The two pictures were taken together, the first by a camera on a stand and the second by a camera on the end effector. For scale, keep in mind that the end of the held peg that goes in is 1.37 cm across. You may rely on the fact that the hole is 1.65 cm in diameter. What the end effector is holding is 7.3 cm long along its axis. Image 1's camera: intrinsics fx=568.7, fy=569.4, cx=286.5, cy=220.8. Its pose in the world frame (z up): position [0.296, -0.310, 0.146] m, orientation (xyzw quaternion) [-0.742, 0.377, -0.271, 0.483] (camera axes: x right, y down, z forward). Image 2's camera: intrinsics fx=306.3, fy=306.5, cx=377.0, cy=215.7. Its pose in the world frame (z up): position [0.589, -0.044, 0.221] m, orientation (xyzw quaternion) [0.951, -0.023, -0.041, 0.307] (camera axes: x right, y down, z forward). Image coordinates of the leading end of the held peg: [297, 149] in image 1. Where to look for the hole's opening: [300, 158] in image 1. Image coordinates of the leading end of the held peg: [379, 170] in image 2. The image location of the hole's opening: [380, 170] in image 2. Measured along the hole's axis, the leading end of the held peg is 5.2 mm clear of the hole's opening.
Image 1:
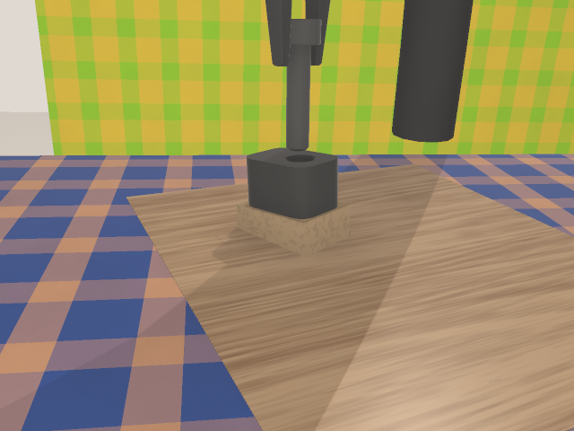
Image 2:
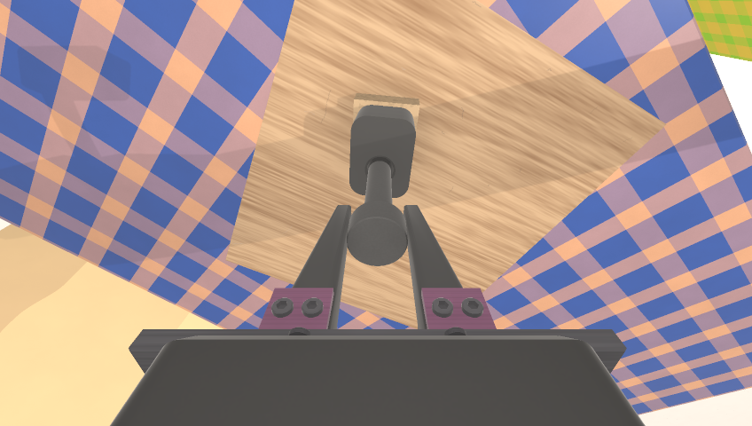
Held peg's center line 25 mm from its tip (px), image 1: [297, 107]
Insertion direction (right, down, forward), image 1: [0.03, 0.94, 0.33]
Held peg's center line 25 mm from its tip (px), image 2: [378, 189]
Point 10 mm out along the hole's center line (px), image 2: [379, 176]
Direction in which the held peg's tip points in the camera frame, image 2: [0.02, -0.53, 0.85]
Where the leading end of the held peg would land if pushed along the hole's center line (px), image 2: [380, 167]
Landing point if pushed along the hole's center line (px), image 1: [297, 157]
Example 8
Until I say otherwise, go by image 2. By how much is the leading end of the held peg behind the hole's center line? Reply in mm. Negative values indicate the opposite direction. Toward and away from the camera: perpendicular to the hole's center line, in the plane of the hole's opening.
-2.0
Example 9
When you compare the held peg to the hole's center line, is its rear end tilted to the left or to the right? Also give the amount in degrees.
Right, 2°
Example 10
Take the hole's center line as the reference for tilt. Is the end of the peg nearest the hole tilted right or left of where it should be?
left
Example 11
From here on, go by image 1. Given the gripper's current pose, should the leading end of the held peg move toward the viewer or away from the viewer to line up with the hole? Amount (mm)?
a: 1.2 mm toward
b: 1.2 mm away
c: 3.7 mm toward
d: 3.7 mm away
a
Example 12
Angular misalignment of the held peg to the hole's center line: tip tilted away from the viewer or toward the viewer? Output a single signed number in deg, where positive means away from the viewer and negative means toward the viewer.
-1
